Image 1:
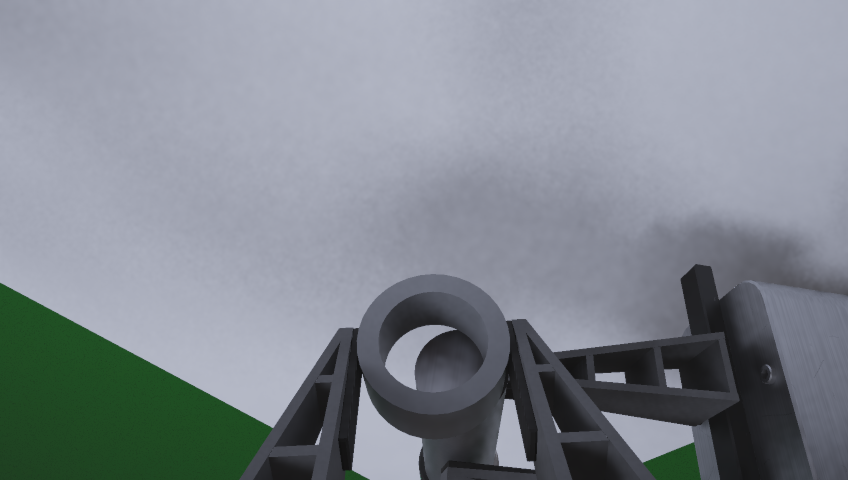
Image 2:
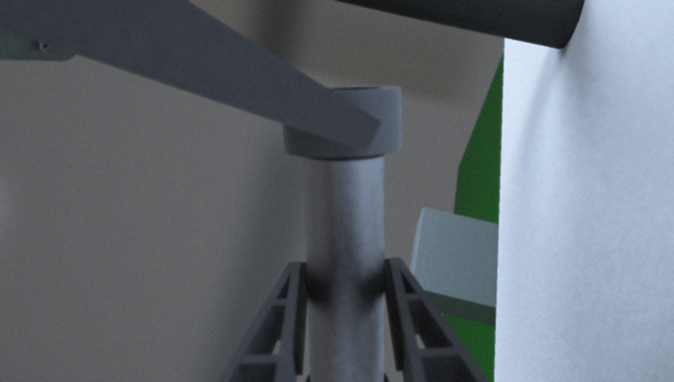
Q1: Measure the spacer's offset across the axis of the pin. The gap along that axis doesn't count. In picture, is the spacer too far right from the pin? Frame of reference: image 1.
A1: No

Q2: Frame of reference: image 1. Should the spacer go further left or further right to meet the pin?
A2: right
